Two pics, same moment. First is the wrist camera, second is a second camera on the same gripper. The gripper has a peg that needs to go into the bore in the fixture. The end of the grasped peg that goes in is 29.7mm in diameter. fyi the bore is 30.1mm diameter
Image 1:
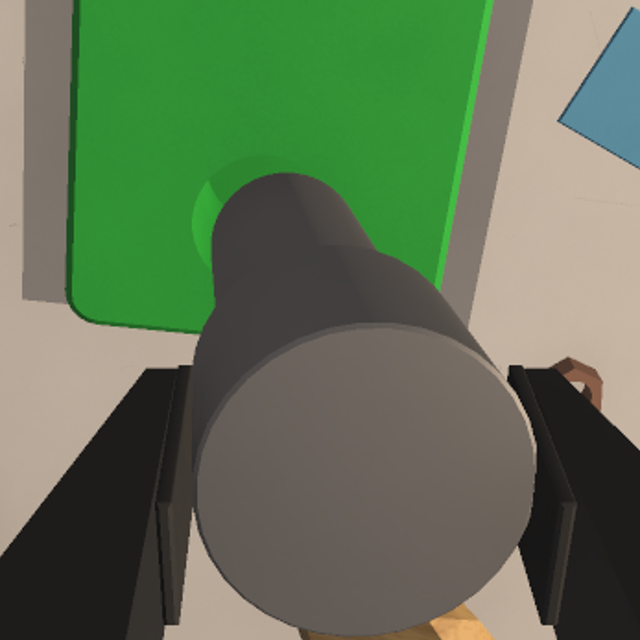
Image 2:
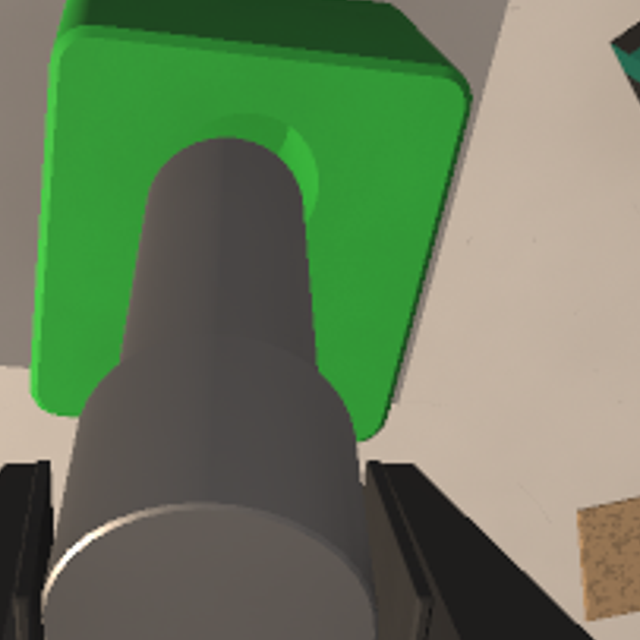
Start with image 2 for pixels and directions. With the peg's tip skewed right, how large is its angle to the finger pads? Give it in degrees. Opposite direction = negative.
4
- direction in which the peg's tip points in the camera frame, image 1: [-0.08, -0.36, 0.93]
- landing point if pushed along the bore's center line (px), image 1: [284, 226]
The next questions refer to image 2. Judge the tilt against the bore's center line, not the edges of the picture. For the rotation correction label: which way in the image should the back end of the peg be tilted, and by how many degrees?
Right, 6°
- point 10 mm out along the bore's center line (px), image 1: [262, 241]
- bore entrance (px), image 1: [263, 225]
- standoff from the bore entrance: 12 mm
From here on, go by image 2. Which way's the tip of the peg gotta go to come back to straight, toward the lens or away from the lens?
Away
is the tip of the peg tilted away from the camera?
no
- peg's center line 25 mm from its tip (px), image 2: [221, 272]
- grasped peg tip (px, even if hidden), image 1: [284, 244]
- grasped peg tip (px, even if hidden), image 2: [224, 209]
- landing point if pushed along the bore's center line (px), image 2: [220, 188]
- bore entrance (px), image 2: [242, 189]
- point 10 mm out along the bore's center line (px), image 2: [246, 207]
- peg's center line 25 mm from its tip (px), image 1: [295, 278]
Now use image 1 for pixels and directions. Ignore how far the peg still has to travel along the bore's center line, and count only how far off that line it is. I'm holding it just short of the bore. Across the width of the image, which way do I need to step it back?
To the left.
